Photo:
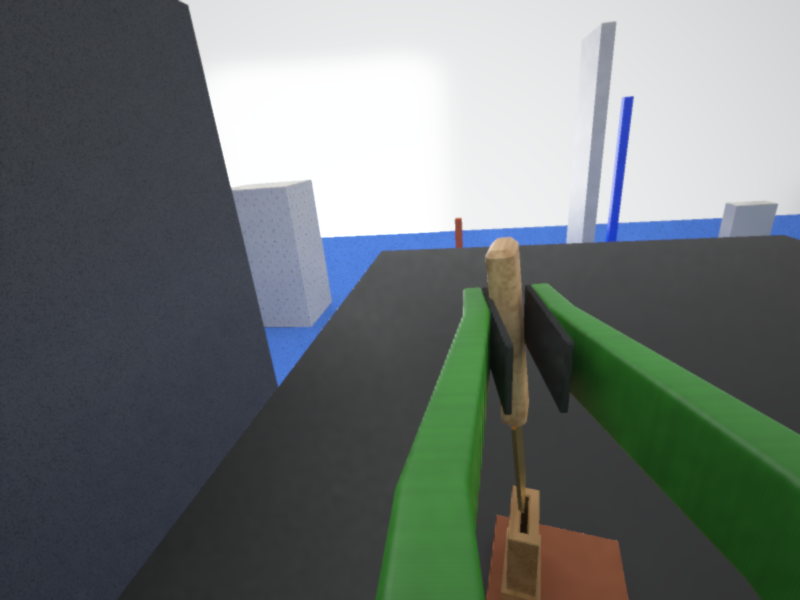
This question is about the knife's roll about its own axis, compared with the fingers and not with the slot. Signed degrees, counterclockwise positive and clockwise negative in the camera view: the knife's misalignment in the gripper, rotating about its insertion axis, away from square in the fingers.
-18°
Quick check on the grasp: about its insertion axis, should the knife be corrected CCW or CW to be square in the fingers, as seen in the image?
CCW
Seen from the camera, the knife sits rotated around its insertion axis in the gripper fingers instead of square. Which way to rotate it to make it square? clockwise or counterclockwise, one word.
counterclockwise
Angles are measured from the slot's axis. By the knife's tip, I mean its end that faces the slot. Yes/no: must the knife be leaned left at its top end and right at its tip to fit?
no
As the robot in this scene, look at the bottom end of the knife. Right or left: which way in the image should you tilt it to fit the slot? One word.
left
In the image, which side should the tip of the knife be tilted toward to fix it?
Left
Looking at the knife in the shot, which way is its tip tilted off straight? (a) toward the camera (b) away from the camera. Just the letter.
b
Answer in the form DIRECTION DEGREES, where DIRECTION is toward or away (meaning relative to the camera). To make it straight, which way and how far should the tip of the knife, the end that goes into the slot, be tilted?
toward 3
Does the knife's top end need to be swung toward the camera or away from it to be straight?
The top end needs to be swung away from the camera.
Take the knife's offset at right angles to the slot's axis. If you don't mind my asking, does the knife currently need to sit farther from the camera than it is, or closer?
closer
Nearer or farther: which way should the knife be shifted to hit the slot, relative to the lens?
Nearer
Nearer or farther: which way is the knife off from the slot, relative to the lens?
Farther
